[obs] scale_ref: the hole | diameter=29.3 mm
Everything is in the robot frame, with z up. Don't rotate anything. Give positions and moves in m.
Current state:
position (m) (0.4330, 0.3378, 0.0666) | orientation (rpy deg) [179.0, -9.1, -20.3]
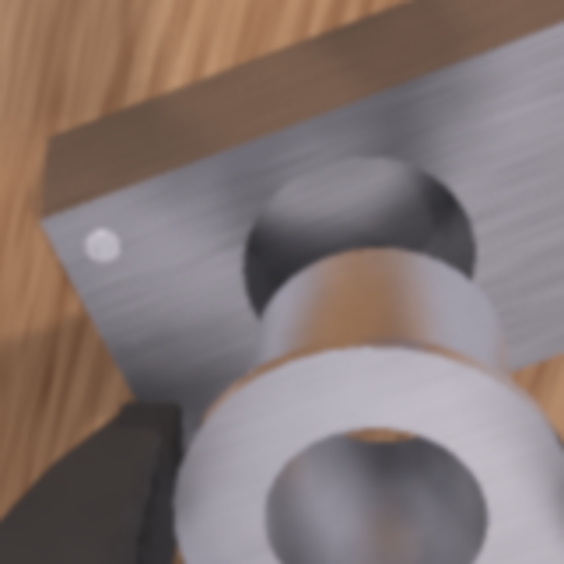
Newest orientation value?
[179.0, -9.1, -20.3]
